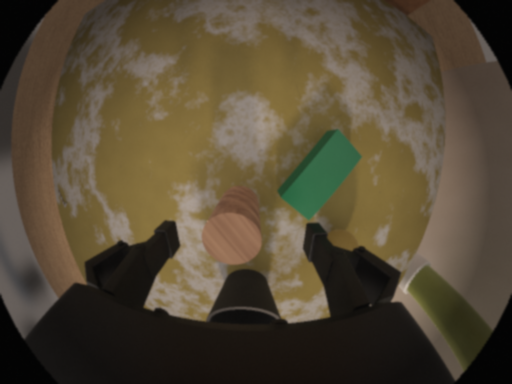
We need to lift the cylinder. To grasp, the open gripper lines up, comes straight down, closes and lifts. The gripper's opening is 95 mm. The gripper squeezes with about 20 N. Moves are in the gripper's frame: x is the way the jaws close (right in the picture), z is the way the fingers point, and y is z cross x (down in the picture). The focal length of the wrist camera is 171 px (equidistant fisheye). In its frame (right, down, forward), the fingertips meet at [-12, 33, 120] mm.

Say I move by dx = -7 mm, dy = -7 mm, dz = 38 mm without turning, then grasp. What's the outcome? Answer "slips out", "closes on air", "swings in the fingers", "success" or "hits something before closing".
success

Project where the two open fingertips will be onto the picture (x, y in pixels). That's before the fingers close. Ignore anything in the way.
[186, 208] and [286, 210]

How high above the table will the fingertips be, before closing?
31 mm

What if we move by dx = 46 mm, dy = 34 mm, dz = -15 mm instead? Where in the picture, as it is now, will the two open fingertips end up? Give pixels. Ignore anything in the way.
[237, 285] and [352, 276]

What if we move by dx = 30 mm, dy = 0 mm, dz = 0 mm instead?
[216, 236] and [340, 234]
